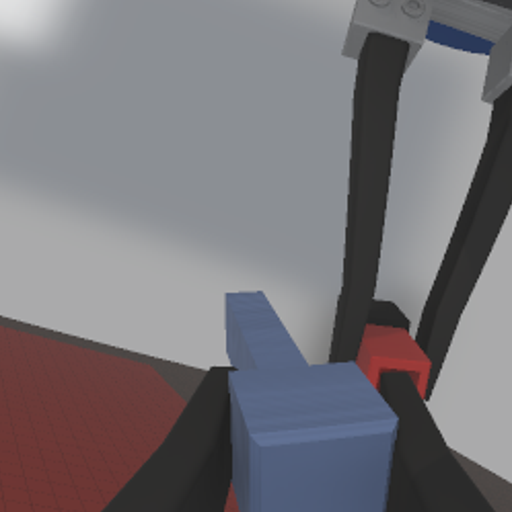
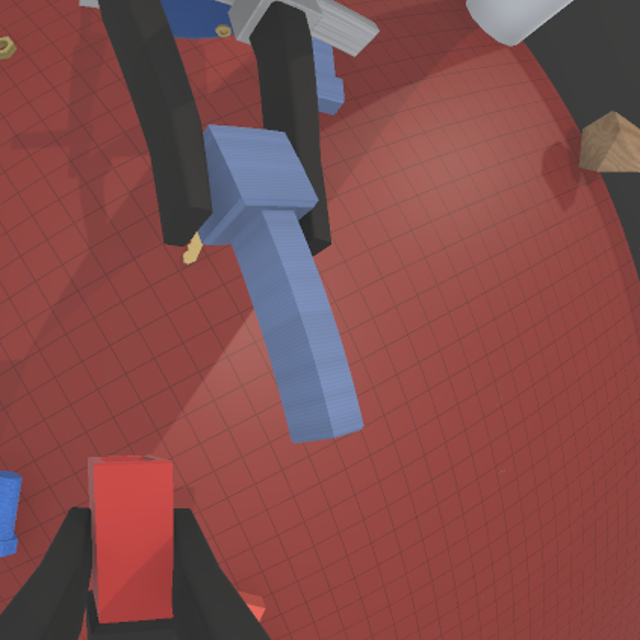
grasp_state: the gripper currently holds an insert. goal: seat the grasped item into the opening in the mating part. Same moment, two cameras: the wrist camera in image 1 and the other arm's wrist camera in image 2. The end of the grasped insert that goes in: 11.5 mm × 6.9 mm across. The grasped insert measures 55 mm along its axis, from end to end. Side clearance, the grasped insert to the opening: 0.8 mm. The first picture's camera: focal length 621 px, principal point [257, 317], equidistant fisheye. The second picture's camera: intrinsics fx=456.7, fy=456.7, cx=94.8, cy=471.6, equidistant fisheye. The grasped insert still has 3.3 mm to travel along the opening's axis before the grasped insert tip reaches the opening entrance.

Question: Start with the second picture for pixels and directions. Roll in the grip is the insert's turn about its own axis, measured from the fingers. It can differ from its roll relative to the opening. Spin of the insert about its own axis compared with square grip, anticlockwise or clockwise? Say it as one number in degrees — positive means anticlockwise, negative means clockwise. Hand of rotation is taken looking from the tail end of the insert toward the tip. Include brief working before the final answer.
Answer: Across its tip, its midline runs from [314, 440] to [339, 432]
Square in the fingers, that would run from [314, 440] to [339, 432]
So it's rolled about 0°
Final answer: 0
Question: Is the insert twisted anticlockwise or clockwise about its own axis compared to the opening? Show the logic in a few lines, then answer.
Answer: Across its tip, its midline runs from [314, 440] to [339, 432]
Matched to the opening, that would run from [312, 441] to [341, 432]
So it's rolled about 7° anticlockwise
Final answer: Anticlockwise
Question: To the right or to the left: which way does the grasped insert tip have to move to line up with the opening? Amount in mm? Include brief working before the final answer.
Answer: Tip at [327, 436], opening at [125, 458]
Gap along the axis ≈ 3.3 mm
Pushed straight in, it lands at [327, 457]
Its miss has a component of 204.8 px to the right
Scale that way ≈ 5.9 px/mm
Offset = 204.8 / 5.9 = 34.7 mm
Final answer: Left, 34.7 mm
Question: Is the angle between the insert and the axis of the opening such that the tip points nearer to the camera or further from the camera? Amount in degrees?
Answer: 0°
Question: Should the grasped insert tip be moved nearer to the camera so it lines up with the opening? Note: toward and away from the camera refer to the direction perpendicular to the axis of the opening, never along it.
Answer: No
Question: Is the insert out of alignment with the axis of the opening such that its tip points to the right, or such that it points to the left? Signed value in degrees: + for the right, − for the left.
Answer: 13
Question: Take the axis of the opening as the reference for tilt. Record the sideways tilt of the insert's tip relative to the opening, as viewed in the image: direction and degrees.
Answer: Right, 13°
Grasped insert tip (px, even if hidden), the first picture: [243, 320]
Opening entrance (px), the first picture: [394, 399]
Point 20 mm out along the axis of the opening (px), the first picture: [415, 442]
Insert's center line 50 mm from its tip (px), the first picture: [313, 469]
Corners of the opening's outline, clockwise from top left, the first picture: [379, 367], [420, 371], [408, 430], [368, 427]
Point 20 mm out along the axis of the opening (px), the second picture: [121, 345]
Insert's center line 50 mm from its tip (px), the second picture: [237, 170]
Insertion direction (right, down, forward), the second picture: [0.04, 1.00, 0.09]
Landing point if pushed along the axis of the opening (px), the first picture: [244, 316]
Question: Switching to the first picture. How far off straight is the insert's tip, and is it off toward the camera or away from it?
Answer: 9°, toward the camera
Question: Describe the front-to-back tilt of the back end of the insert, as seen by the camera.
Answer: Leaning away from the camera
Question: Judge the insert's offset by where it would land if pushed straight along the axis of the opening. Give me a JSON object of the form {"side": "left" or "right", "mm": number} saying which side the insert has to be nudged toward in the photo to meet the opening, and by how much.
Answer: {"side": "right", "mm": 24.7}
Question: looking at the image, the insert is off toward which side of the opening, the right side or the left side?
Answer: the left side
